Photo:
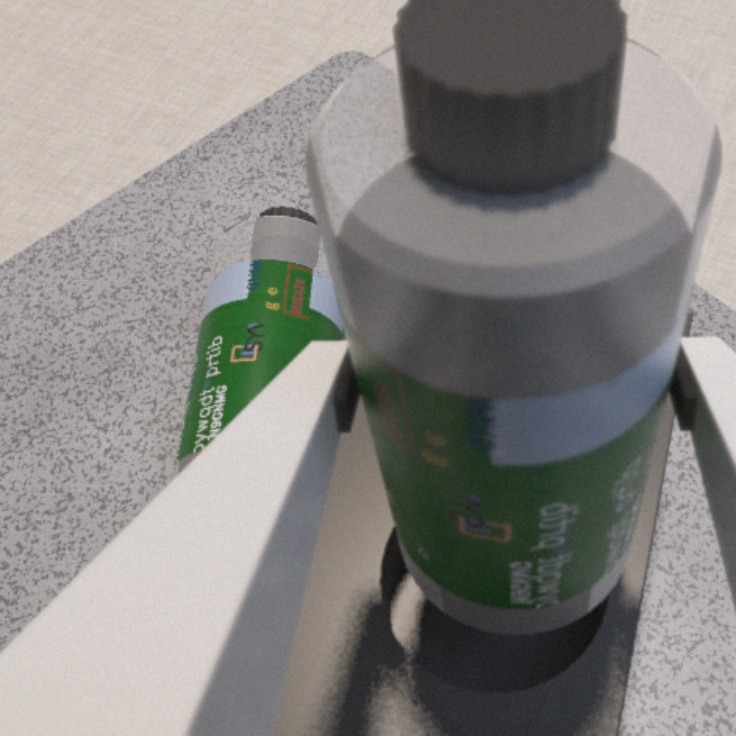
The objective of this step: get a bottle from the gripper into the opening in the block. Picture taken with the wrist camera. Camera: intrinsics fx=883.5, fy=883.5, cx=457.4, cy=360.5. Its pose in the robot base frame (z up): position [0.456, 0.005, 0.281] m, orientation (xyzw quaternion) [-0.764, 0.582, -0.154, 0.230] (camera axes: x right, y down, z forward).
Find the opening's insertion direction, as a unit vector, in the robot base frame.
[0.00, 0.00, -1.00]
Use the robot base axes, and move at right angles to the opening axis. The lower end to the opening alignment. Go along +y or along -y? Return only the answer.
+y
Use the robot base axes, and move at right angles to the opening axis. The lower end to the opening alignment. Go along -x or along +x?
-x
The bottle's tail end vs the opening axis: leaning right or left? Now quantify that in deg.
Left, 1.6°
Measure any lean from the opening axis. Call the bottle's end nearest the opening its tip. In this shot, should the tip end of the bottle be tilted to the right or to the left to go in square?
It should be tilted to the left.
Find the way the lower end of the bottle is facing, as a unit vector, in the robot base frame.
[-0.07, -0.04, -1.00]
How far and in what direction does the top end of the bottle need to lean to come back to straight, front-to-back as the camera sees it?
4.2° toward the camera
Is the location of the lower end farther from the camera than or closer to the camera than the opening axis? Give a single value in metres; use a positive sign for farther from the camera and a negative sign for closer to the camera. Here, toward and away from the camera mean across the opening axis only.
0.0044
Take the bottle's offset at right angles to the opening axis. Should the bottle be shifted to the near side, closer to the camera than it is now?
Yes
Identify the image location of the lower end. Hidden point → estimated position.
[514, 524]
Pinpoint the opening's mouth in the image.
[494, 573]
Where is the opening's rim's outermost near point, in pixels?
[489, 692]
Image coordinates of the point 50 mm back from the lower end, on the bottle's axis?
[512, 372]
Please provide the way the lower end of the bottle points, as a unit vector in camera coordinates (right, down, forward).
[0.06, 0.59, 0.80]
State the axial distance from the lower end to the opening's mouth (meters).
0.0157 m
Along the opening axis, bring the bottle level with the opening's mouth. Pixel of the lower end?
[512, 553]
